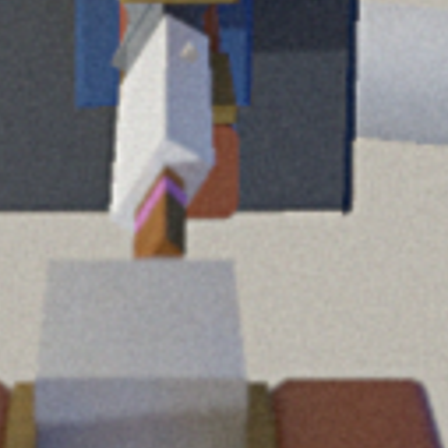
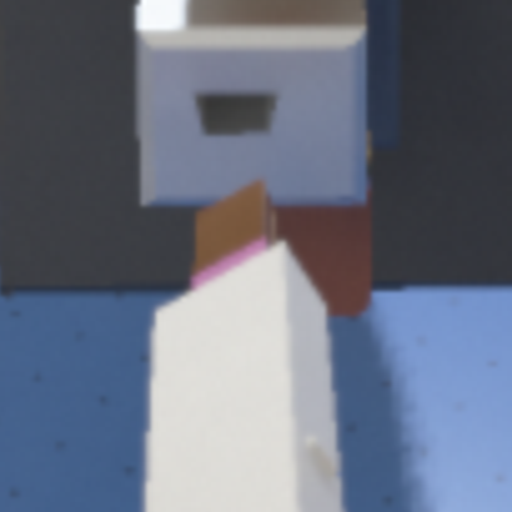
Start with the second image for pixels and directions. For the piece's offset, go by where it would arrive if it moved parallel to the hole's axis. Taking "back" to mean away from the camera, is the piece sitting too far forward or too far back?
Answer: too far back
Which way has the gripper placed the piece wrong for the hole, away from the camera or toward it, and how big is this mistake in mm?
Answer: Away from the camera, 2 mm.
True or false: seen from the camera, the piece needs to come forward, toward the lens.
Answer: True
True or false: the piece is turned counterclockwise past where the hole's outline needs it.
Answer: True
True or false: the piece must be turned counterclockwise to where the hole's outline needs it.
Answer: False
